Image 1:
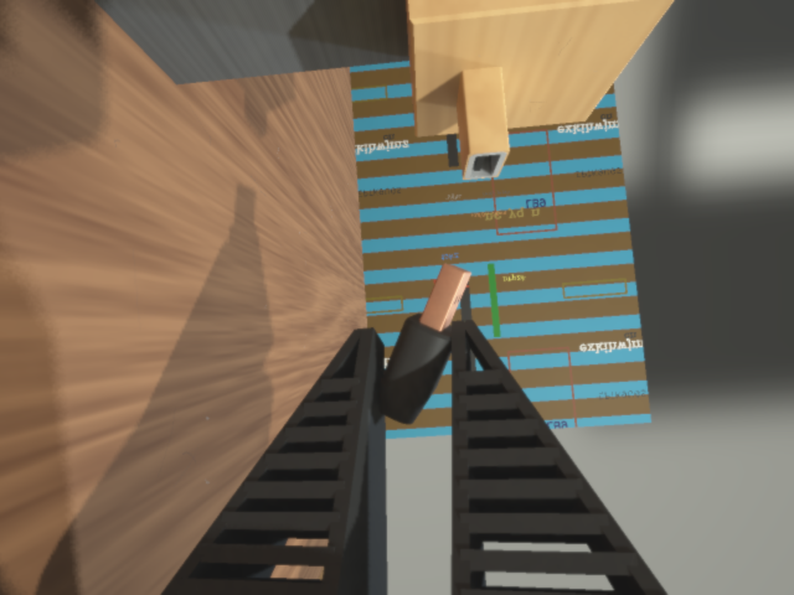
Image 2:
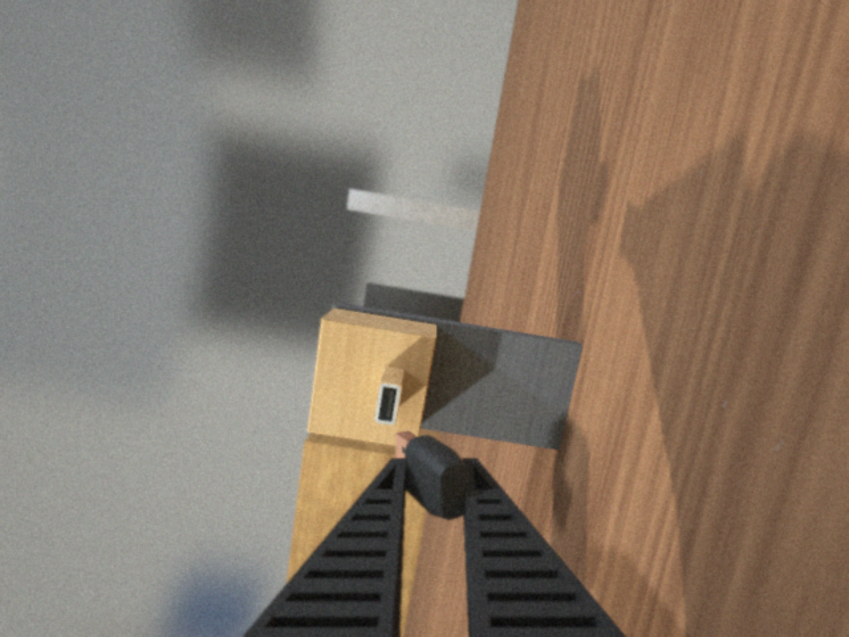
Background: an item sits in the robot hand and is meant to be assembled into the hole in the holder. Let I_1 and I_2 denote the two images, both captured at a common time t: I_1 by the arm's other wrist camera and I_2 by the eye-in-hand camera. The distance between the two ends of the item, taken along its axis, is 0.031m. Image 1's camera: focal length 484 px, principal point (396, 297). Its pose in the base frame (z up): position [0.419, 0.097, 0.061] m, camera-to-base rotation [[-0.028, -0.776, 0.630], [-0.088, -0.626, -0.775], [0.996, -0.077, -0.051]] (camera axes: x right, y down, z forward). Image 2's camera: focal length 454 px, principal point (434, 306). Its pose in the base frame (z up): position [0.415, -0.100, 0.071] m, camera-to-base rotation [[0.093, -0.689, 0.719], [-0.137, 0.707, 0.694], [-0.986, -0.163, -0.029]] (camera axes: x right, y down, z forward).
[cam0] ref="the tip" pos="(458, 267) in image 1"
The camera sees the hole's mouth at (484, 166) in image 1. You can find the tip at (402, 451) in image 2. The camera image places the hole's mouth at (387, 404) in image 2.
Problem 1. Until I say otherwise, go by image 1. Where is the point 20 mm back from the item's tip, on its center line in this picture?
(419, 360)
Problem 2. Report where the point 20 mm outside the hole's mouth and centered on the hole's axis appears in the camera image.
(493, 261)
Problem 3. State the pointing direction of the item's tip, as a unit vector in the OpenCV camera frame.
[0.37, -0.92, -0.14]
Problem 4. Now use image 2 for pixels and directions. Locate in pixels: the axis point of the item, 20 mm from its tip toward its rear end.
(434, 475)
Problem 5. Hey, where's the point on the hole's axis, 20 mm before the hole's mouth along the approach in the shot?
(380, 429)
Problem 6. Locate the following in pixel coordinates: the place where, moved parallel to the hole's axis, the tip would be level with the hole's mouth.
(406, 421)
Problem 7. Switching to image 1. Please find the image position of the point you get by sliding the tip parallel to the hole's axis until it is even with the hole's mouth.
(449, 161)
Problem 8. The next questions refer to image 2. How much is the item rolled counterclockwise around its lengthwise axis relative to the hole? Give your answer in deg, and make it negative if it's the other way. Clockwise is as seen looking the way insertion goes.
10
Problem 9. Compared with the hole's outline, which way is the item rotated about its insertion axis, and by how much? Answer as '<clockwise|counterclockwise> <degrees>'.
counterclockwise 10
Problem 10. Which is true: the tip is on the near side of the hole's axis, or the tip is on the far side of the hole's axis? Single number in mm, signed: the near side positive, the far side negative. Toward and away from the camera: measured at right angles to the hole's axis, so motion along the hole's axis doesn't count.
-4.7
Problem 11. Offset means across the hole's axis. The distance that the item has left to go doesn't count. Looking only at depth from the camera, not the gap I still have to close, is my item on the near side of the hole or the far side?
It's on the far side.
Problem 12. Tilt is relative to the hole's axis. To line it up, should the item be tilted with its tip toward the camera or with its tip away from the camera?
Tilt it 13° with its tip toward the camera.
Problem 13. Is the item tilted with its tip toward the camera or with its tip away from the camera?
It's tilted 13° with its tip away from the camera.
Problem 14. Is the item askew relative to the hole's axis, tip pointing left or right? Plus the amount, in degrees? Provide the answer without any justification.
Left, 26°
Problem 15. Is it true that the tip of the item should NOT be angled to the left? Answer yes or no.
yes
